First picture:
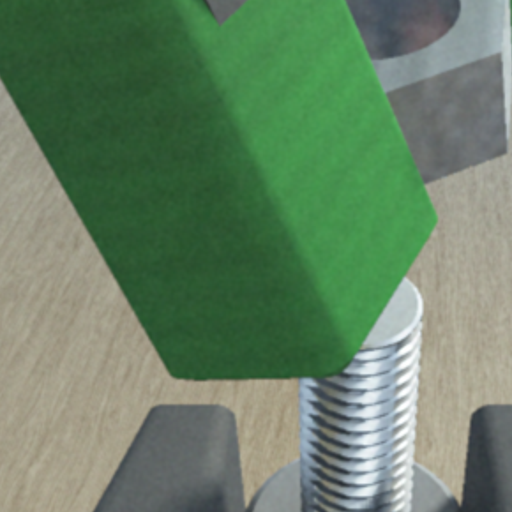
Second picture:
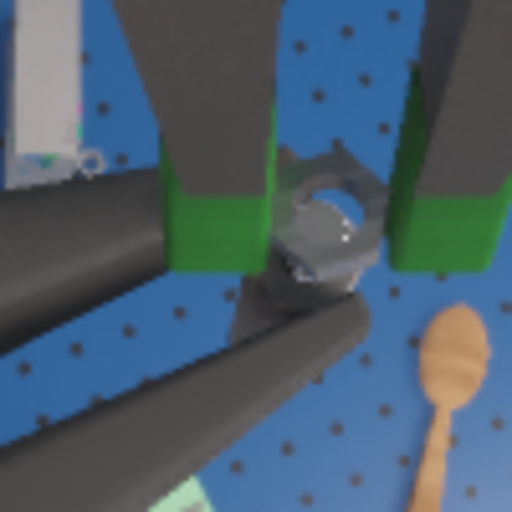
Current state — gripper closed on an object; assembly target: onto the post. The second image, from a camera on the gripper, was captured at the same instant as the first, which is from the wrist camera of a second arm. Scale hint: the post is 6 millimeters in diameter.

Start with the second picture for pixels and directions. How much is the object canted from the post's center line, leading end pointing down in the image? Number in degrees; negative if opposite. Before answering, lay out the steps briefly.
Leading end at (329, 224)
10 mm back along its center line: (327, 191)
If it were straight, that would be at (341, 203)
The difference has a component of 12.3 px up in the image
At about 12.23 px/mm, that's 12.3 / 12.23 = 1.0 mm
Its tail end leans asin(1.0 / 10) = 6° that way, so its leading end points down in the image
Answer: 6
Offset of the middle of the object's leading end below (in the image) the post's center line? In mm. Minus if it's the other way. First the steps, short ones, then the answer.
Leading end at (329, 224), post at (319, 230)
Gap along the axis ≈ 10.8 mm
Pushed straight on, it lands at (319, 242)
Its miss has a component of 12.4 px down in the image
Scale that way ≈ 10.3 px/mm
Offset = 12.4 / 10.3 = 1.2 mm
Answer: 1.2
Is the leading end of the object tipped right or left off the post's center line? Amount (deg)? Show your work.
Leading end at (329, 224)
10 mm back along its center line: (327, 191)
If it were straight, that would be at (341, 203)
The difference has a component of 13.7 px left
At about 12.35 px/mm, that's 13.7 / 12.35 = 1.1 mm
Its tail end leans asin(1.1 / 10) = 6° that way, so its leading end points right
Answer: right, 6°
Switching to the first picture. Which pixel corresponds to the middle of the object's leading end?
(392, 116)
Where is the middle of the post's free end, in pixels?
(360, 302)
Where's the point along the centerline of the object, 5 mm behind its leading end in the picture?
(378, 14)
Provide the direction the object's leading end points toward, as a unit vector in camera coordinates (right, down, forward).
[0.12, 0.76, 0.64]
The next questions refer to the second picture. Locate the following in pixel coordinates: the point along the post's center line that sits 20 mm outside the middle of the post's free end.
(339, 190)
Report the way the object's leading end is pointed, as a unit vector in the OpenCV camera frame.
[0.11, 0.17, 0.98]
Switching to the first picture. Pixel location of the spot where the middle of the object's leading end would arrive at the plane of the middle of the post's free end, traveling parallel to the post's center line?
(384, 309)
